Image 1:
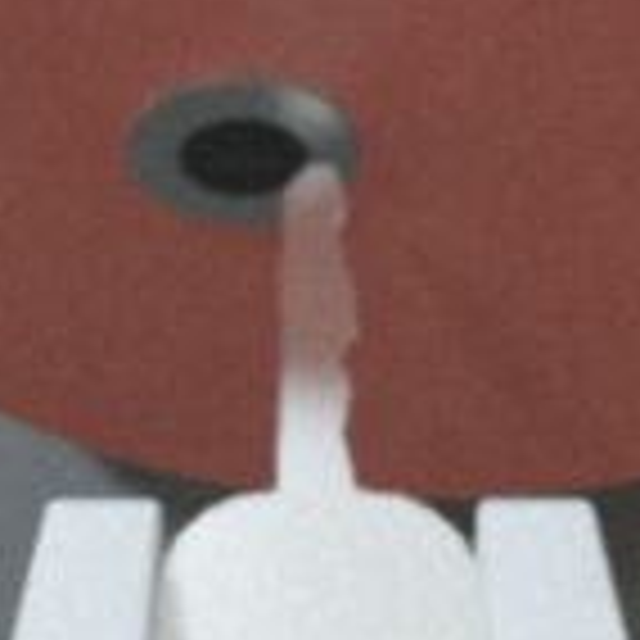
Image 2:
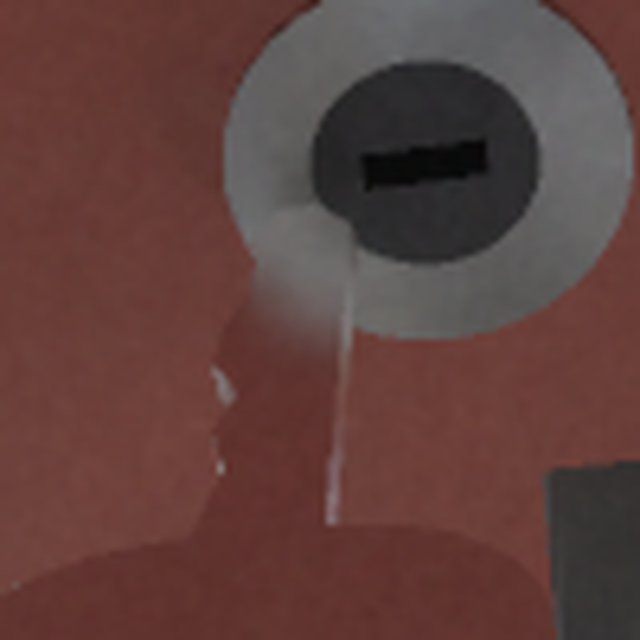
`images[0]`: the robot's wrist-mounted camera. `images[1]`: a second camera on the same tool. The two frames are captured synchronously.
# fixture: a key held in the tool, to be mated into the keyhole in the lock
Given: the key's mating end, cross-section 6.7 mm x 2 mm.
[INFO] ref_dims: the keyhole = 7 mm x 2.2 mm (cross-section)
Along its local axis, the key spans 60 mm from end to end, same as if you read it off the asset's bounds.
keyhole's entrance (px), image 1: (244, 158)
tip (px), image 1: (319, 172)
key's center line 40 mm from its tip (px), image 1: (319, 569)
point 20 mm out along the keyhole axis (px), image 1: (238, 339)
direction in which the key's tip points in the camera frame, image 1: [0.00, -0.91, 0.41]
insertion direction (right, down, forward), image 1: [0.00, -0.91, 0.41]
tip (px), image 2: (297, 223)
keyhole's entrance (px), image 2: (424, 164)
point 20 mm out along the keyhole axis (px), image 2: (418, 336)
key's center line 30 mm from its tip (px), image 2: (259, 514)
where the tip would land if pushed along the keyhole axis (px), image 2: (300, 203)
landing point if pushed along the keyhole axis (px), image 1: (319, 150)
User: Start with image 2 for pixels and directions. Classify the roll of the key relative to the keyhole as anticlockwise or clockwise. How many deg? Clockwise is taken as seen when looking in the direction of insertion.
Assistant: anticlockwise, 1°
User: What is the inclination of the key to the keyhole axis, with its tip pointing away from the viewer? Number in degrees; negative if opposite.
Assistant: 0
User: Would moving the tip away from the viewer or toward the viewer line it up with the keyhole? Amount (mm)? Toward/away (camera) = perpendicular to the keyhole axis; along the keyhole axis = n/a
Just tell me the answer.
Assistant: toward, 3.0 mm
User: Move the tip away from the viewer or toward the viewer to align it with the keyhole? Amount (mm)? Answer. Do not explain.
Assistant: toward, 3.0 mm
